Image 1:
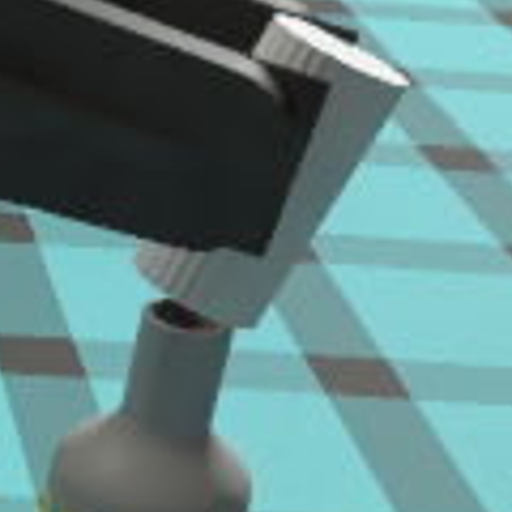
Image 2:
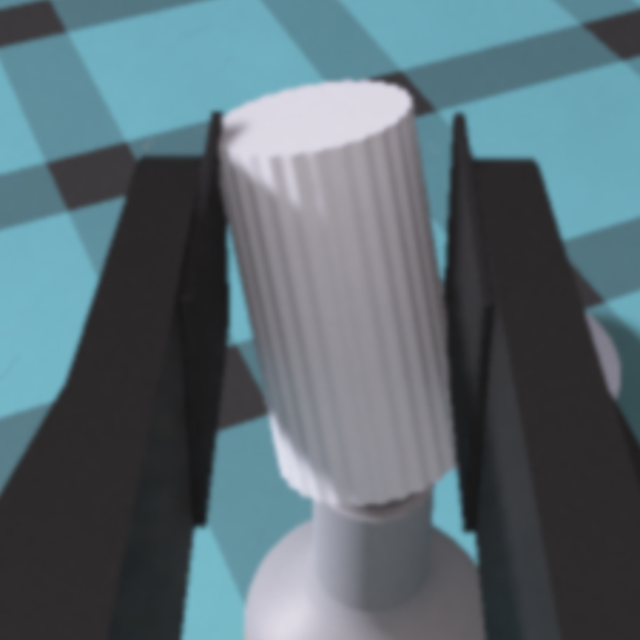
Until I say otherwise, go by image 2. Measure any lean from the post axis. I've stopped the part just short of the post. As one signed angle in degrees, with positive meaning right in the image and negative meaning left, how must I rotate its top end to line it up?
10°
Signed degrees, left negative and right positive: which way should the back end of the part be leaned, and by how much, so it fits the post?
+10°
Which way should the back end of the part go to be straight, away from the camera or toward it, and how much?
Toward the camera, 16 degrees.
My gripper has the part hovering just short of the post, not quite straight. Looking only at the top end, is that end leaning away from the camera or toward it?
Away from the camera.
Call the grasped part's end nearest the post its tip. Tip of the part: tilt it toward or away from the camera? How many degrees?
Away, 16°
